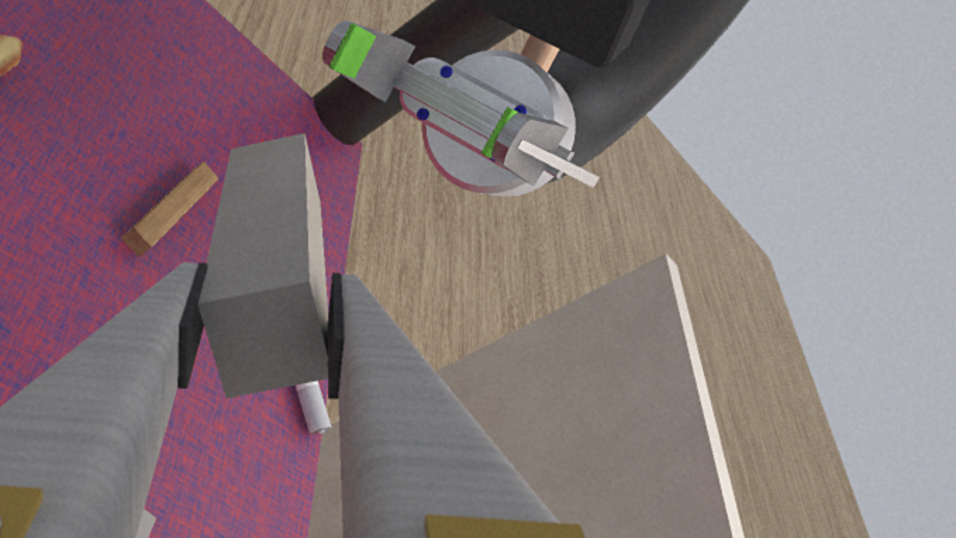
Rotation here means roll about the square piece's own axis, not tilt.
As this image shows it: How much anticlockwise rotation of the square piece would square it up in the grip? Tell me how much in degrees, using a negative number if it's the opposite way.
-16
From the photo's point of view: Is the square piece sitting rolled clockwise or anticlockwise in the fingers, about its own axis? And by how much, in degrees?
Anticlockwise, 16 deg
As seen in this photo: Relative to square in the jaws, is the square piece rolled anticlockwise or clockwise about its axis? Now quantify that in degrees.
Anticlockwise, 16 deg
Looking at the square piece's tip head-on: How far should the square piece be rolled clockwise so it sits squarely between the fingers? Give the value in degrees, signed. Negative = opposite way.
-16
